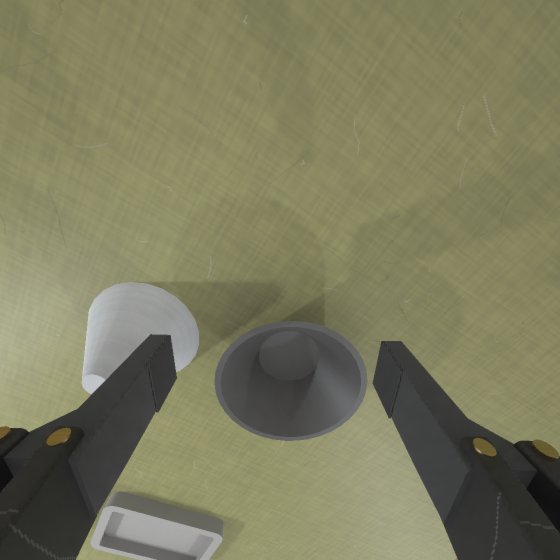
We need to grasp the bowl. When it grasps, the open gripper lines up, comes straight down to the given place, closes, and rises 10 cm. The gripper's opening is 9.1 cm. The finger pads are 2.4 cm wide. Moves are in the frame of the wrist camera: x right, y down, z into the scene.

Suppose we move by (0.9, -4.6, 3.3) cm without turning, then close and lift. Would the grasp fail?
Yes.

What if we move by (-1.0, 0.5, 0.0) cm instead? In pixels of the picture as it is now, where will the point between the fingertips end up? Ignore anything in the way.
(254, 370)

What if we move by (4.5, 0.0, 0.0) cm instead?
(375, 360)
